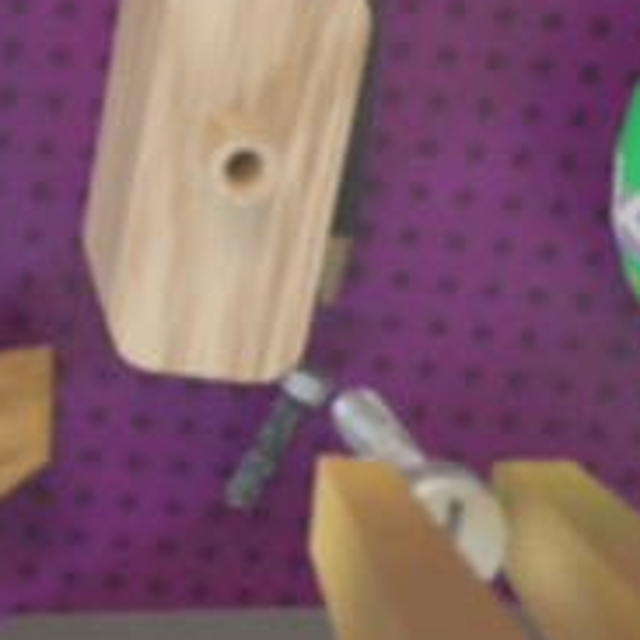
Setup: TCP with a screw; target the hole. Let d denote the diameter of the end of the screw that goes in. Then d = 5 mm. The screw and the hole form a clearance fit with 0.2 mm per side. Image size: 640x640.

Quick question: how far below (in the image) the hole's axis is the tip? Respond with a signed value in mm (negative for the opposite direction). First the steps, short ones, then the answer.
Tip at (357, 412), hole at (247, 170)
Gap along the axis ≈ 53.8 mm
Pushed straight in, it lands at (234, 220)
Its miss has a component of 50.4 px down in the image
Scale that way ≈ 6.87 px/mm
Offset = 50.4 / 6.87 = 7.3 mm
Answer: 7.3
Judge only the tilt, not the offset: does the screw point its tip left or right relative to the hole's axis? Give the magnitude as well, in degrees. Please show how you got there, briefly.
Tip at (357, 412)
20 mm back along its center line: (418, 495)
If it were straight, that would be at (432, 527)
The difference has a component of 14.9 px left
At about 11.74 px/mm, that's 14.9 / 11.74 = 1.3 mm
Its back end leans asin(1.3 / 20) = 4° that way, so its tip points right
Answer: right, 4 degrees
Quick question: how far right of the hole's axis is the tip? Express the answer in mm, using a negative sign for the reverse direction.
-1.4
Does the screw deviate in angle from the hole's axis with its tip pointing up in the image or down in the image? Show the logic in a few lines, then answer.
Tip at (357, 412)
20 mm back along its center line: (418, 495)
If it were straight, that would be at (432, 527)
The difference has a component of 30.2 px up in the image
At about 10.6 px/mm, that's 30.2 / 10.6 = 2.8 mm
Its back end leans asin(2.8 / 20) = 8° that way, so its tip points down in the image
Answer: down
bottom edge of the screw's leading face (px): (356, 435)
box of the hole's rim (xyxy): [227, 151, 266, 188]
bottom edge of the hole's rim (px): (246, 188)
